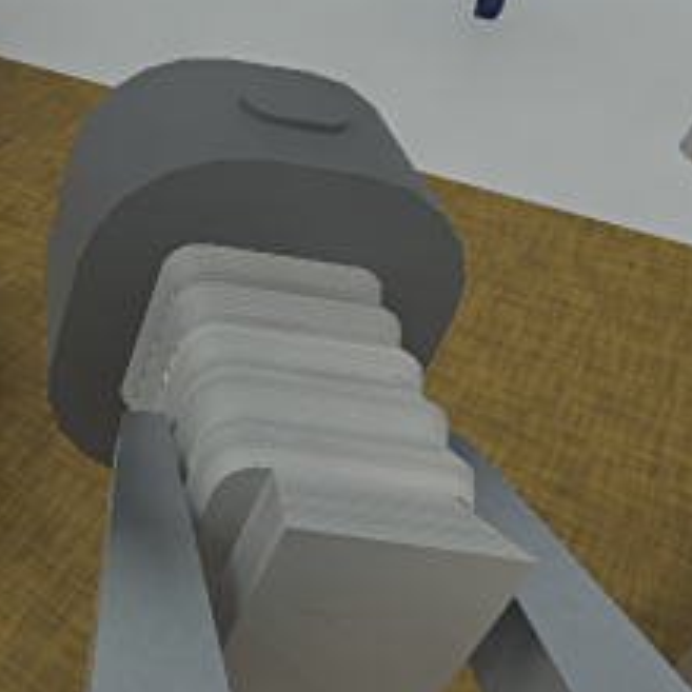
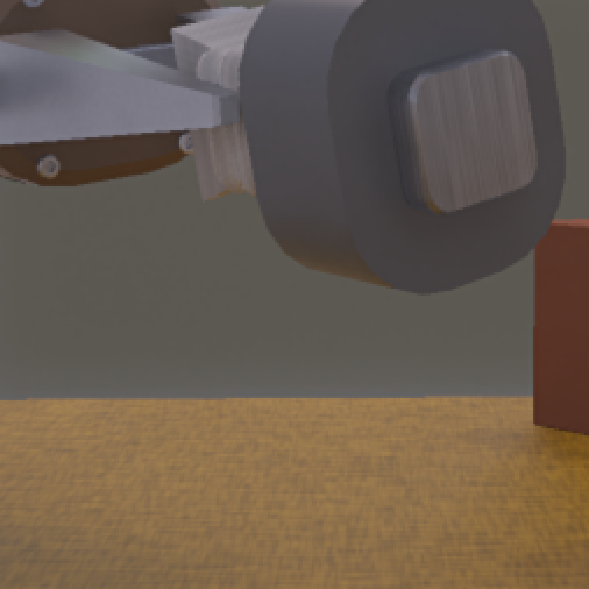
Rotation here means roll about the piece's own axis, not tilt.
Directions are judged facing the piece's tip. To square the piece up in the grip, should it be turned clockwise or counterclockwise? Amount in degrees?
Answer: Clockwise, 6°

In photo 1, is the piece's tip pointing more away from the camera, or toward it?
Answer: Away

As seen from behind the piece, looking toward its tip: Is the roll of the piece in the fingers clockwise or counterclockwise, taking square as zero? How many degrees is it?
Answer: Clockwise, 6°
